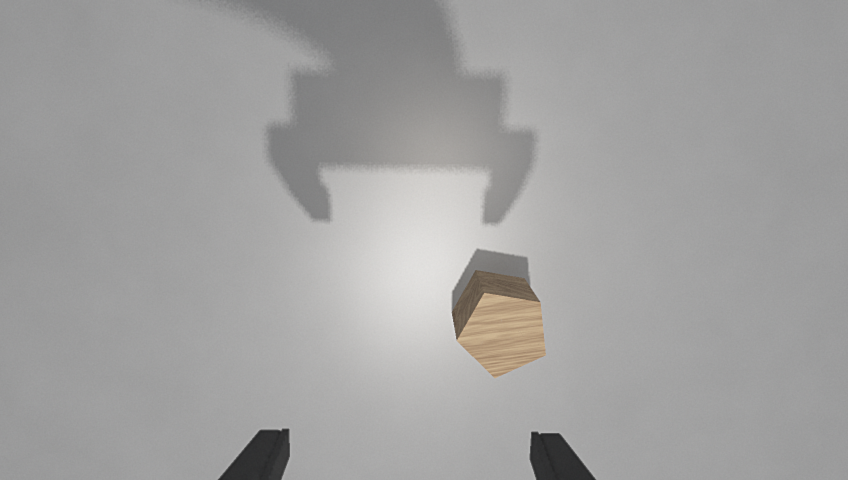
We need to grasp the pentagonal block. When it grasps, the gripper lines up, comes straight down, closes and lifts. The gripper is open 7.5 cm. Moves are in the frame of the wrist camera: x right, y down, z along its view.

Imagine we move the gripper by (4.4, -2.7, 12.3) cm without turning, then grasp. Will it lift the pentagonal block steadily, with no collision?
Yes

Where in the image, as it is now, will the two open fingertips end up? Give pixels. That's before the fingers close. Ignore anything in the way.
(427, 307) and (569, 310)

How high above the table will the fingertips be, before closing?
2.7 cm

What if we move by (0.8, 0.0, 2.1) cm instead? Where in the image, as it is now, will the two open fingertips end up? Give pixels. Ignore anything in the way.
(328, 421) and (542, 423)

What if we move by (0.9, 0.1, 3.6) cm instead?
(336, 410) and (536, 413)

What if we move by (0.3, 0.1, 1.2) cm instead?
(308, 431) and (533, 434)
